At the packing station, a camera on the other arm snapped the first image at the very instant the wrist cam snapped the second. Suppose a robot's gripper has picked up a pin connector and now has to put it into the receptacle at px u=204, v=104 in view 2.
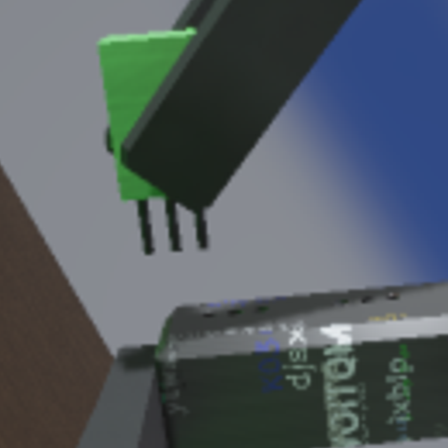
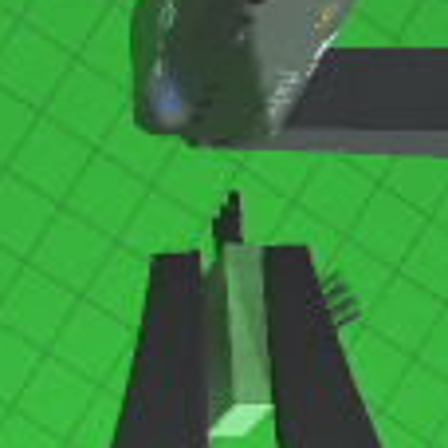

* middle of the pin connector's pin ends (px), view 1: [176, 250]
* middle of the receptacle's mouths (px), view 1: [233, 312]
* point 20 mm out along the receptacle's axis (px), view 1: [216, 164]
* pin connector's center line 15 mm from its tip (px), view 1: [160, 134]
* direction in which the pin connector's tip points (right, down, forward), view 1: [0.09, 0.94, 0.34]
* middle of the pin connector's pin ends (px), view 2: [225, 205]
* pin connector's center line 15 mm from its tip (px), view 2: [233, 322]
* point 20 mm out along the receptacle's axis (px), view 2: [214, 260]
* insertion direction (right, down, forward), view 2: [-0.06, -0.92, 0.38]
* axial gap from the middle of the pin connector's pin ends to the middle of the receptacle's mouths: 10 mm
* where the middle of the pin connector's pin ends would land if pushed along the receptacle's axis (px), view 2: [220, 132]
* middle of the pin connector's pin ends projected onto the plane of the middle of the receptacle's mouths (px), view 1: [186, 324]
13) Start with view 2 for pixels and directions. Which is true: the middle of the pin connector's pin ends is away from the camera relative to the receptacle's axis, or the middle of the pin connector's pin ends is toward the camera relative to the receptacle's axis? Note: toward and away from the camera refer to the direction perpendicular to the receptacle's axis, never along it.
away
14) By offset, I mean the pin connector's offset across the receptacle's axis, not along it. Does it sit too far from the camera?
Yes.
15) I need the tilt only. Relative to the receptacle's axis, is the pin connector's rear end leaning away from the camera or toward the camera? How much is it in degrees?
0 degrees
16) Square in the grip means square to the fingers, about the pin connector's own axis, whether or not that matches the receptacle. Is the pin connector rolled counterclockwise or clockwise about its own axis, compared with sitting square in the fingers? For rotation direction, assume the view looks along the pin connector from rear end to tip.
clockwise
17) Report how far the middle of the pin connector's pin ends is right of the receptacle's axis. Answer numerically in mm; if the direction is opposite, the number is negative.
2
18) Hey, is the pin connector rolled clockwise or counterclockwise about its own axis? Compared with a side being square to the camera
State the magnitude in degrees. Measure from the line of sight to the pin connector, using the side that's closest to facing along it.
clockwise, 18 degrees
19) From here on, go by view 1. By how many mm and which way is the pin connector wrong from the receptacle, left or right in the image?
6 mm left
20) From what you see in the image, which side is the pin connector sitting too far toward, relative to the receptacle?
The left
